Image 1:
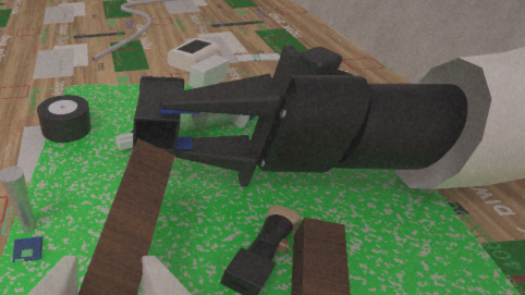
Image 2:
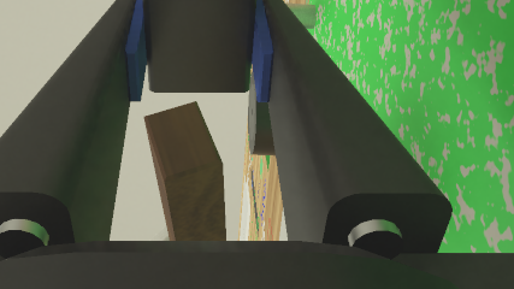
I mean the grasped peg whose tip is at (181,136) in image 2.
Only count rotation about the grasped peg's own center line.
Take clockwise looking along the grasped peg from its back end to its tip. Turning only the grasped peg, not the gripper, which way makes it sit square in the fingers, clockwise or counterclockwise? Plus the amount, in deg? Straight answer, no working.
16 degrees counterclockwise
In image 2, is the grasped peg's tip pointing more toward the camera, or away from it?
toward
